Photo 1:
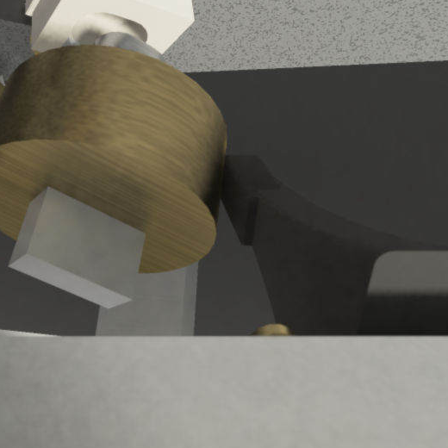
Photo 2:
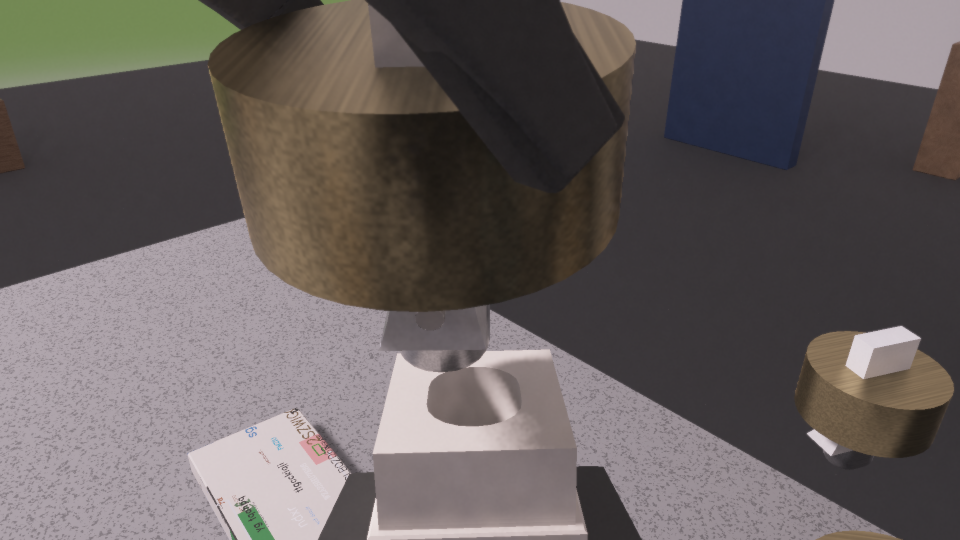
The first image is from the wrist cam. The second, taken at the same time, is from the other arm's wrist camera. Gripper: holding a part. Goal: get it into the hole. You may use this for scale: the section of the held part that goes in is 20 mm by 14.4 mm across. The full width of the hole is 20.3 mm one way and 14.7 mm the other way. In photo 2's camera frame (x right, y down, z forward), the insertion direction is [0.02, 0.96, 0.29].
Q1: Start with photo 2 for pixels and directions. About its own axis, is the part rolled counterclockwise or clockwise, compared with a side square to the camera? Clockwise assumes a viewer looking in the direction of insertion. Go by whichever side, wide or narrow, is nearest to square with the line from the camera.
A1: clockwise
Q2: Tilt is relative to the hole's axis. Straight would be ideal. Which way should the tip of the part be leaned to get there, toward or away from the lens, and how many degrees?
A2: Toward the lens, 16°
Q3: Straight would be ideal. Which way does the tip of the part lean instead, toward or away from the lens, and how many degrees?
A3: Away from the lens, 16°
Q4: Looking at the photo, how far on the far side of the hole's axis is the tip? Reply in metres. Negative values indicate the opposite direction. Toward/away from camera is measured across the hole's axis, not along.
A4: 0.0030
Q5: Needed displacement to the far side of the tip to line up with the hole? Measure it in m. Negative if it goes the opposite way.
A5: -0.0030
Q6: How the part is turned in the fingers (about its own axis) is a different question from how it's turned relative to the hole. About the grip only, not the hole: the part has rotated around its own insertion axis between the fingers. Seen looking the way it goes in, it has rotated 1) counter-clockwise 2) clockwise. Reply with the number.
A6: 2
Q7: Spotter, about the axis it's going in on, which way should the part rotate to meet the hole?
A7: Counterclockwise
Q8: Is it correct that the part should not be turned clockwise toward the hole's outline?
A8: Yes
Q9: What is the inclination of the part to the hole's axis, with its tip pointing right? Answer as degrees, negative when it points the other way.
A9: 1
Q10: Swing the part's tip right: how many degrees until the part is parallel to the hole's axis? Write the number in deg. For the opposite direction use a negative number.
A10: -1
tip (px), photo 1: (130, 58)
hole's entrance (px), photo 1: (110, 35)
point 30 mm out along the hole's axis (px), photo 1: (115, 136)
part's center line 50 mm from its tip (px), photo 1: (82, 237)
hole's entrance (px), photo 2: (474, 394)
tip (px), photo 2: (444, 332)
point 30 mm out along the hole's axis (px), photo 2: (468, 208)
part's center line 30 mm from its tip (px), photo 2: (432, 157)
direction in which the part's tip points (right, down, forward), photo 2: [0.03, 0.83, 0.55]
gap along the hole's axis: 0.0096 m
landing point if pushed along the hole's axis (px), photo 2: (447, 386)
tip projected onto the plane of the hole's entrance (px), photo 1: (128, 28)
